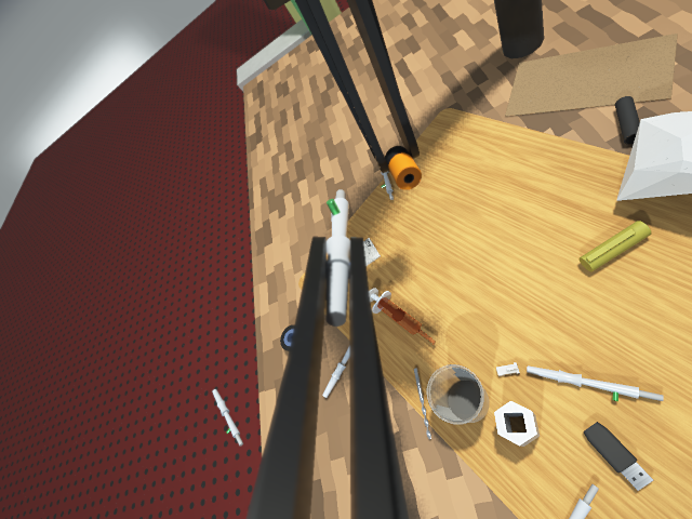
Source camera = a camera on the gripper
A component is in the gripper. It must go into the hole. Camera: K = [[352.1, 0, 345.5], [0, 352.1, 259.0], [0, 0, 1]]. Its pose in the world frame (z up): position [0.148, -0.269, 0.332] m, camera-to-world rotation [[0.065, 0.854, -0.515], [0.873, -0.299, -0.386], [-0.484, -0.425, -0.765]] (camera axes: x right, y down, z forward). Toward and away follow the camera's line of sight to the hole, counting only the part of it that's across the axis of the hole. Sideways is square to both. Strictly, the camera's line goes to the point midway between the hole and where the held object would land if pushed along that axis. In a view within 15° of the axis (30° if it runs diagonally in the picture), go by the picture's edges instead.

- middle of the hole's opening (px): [409, 178]
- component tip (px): [340, 193]
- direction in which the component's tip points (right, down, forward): [0.00, -0.56, 0.83]
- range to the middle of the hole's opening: 17.0 cm
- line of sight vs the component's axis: 23.5°
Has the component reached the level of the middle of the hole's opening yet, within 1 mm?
yes
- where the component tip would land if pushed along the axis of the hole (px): [340, 193]
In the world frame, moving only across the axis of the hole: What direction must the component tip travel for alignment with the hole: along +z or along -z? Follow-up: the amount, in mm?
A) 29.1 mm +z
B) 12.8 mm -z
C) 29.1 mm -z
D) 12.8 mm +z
B
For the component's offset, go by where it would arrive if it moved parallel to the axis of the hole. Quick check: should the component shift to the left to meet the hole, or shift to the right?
It should shift to the right.
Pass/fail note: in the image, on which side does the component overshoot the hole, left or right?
Left
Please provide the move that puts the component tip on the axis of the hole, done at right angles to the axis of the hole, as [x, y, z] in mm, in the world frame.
[-4.0, 29.6, -12.8]
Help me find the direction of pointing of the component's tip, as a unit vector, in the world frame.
[-0.91, -0.15, -0.40]
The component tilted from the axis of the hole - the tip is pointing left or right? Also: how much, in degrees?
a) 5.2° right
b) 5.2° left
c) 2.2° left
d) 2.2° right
a
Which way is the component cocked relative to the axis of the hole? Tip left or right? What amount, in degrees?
right, 5.2°
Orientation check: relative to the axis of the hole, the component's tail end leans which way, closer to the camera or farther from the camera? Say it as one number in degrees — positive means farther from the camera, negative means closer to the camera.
-10.1
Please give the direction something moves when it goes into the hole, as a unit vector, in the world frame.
[-0.95, -0.22, -0.22]
